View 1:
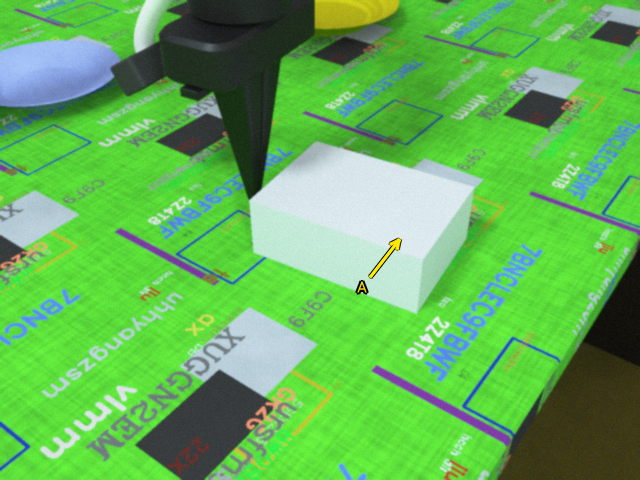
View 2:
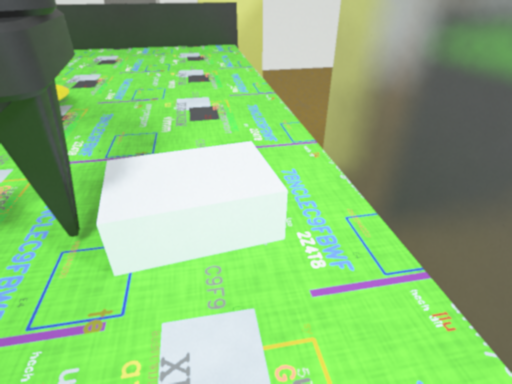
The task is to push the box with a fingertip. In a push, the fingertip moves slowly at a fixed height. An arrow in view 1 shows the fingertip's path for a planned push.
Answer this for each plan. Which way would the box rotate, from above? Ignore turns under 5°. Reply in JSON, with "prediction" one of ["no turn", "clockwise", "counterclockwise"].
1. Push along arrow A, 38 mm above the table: {"prediction": "counterclockwise"}
